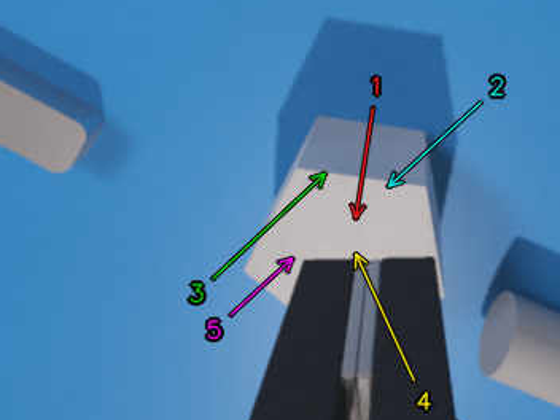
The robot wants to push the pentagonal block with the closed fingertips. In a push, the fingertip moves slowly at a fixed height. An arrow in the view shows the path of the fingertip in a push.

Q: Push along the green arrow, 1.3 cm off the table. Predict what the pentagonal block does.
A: It slides, and turns clockwise by about 40° (seen from above).
